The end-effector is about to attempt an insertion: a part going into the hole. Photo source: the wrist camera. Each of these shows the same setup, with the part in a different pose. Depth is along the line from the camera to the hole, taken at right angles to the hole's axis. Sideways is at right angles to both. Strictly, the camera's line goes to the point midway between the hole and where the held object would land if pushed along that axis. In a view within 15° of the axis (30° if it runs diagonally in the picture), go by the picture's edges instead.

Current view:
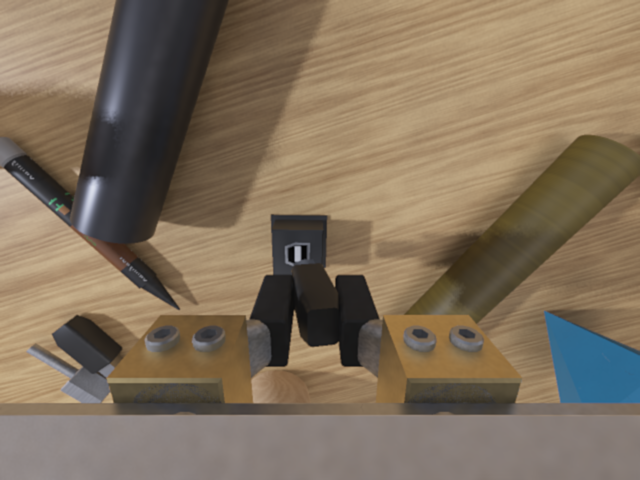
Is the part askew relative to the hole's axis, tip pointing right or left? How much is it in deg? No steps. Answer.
9 degrees left
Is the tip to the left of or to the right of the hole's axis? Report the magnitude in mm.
3 mm right

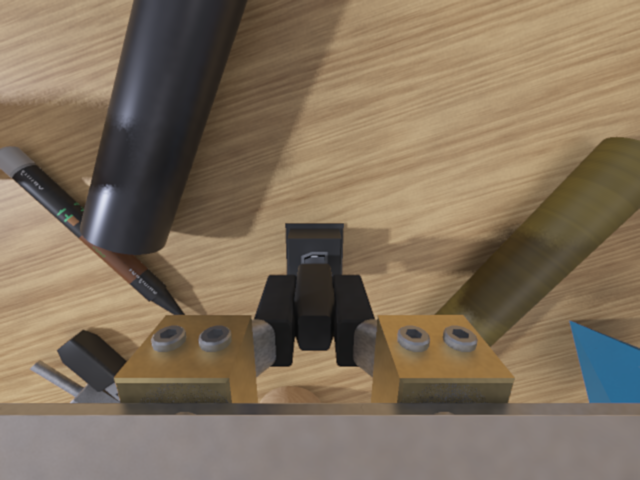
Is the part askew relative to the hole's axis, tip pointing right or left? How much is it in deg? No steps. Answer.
0 degrees
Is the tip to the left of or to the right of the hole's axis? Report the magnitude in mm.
0 mm

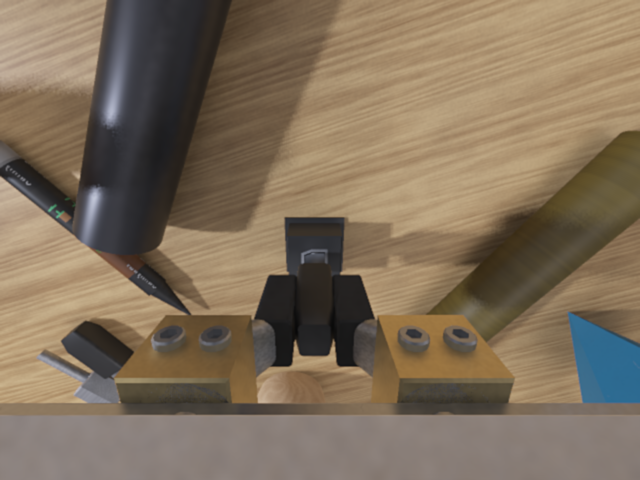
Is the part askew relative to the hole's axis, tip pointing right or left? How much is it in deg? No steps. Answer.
0 degrees
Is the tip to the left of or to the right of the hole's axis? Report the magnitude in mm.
0 mm

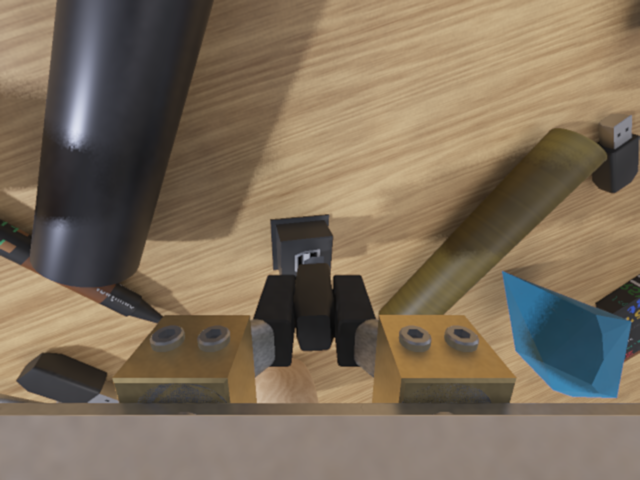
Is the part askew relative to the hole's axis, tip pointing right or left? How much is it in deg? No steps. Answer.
9 degrees right
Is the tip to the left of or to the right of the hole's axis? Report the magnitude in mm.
2 mm right

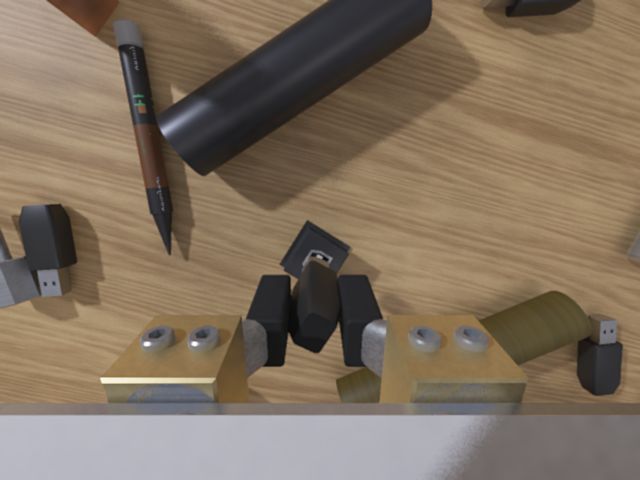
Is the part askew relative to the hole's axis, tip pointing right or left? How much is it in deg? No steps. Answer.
3 degrees right
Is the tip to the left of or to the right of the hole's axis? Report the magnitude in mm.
1 mm left

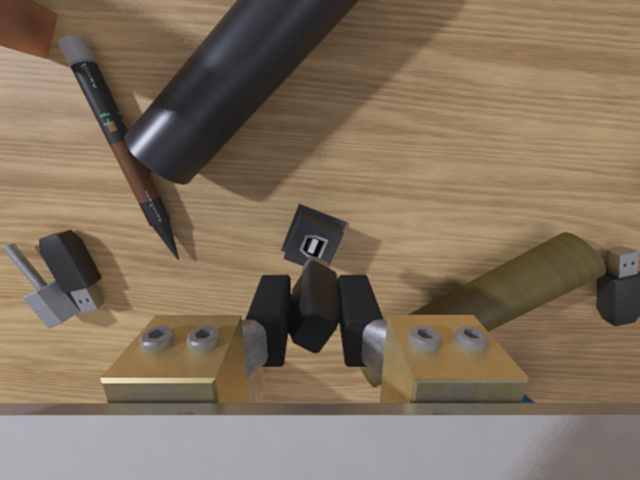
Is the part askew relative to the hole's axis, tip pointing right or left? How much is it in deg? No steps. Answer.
0 degrees
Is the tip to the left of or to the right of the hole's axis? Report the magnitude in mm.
1 mm right

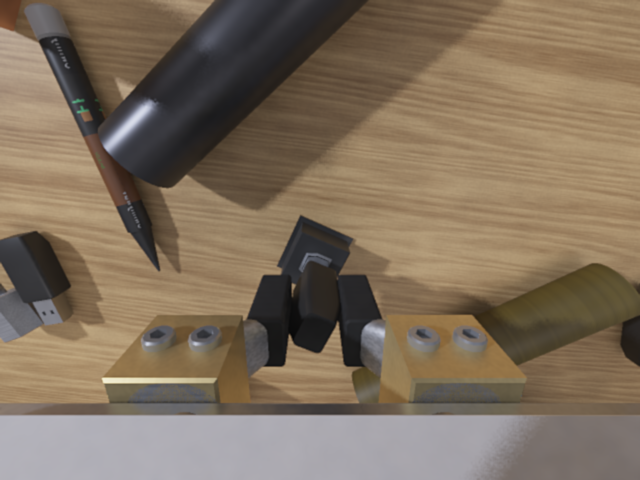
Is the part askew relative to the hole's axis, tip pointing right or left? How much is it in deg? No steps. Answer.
0 degrees
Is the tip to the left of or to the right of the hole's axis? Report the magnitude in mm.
0 mm

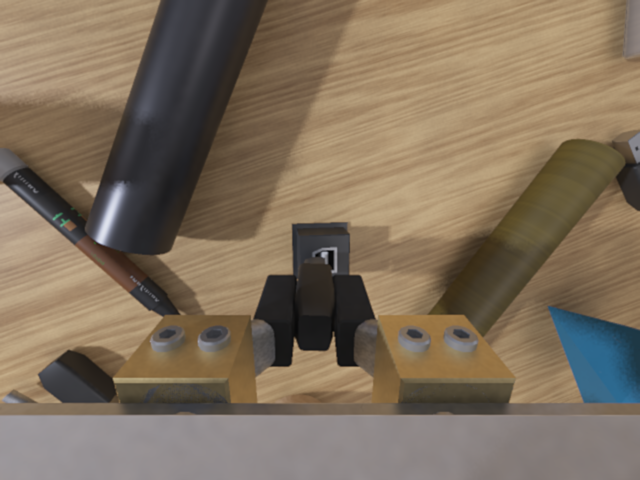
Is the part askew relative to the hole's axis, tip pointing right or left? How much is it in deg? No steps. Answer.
8 degrees right
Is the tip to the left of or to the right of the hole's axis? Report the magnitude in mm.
4 mm left
